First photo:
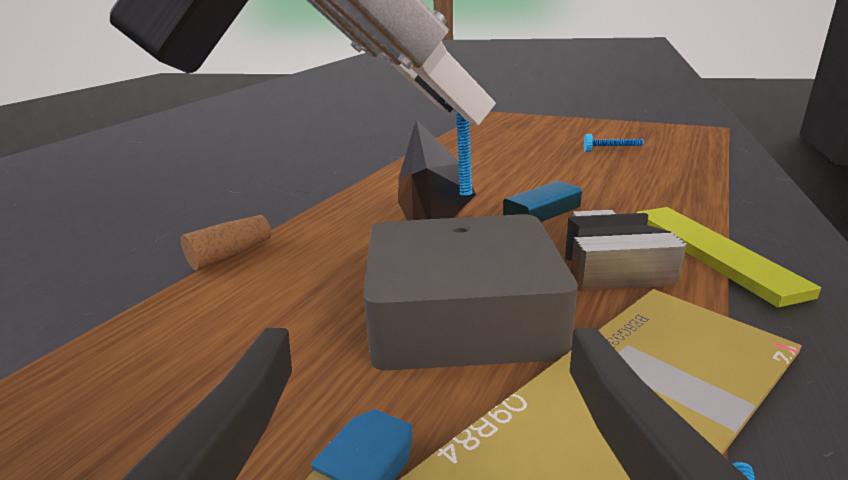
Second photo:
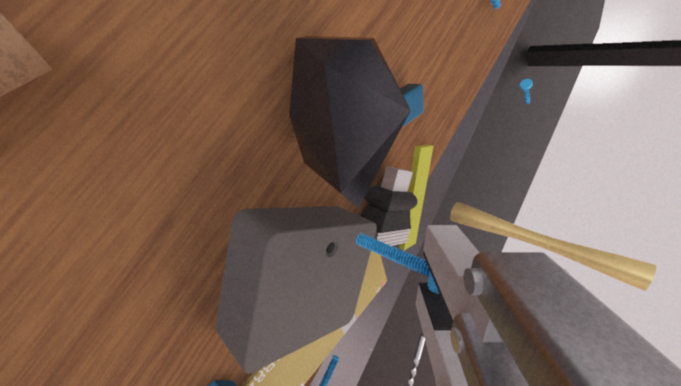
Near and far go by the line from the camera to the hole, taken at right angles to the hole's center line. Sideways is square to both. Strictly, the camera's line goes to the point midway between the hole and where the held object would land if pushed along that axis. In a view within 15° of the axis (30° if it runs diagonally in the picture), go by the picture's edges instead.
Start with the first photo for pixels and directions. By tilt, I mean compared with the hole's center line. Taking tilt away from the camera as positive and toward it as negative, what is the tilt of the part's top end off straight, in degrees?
+4°
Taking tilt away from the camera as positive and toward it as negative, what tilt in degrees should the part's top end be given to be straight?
-4°
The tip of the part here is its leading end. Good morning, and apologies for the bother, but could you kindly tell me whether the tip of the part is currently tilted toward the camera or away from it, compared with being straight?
Toward
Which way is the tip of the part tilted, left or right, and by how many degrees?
Right, 2 degrees
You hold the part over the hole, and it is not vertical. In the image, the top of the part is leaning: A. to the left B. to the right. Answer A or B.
A
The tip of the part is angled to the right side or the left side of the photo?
It is angled to the right side.
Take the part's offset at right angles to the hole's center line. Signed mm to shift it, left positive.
2 mm
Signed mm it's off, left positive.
-2 mm
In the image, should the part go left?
Yes
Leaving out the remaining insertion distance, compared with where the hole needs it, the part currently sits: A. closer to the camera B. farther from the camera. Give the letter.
B
